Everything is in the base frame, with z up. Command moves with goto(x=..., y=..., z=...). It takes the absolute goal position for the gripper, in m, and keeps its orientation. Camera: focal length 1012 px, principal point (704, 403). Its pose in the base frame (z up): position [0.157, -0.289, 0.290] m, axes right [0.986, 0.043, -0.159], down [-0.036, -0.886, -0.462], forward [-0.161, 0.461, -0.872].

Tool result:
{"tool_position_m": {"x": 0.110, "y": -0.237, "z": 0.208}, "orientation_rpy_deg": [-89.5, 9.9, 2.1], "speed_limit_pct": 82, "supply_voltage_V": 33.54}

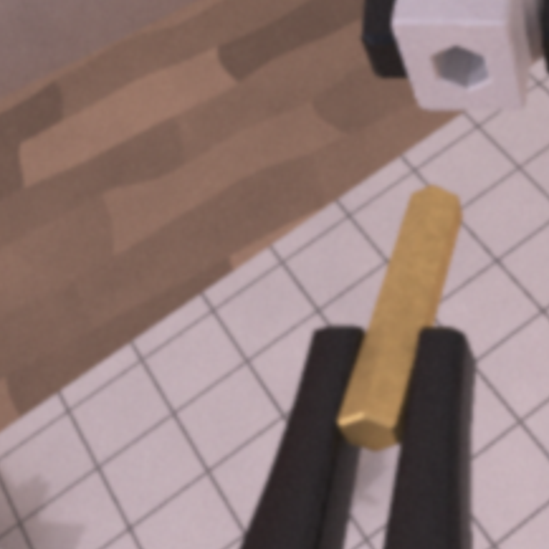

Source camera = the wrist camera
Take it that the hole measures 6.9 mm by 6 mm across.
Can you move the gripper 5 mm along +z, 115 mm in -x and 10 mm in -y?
goto(x=-0.005, y=-0.247, z=0.213)
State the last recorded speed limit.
82%
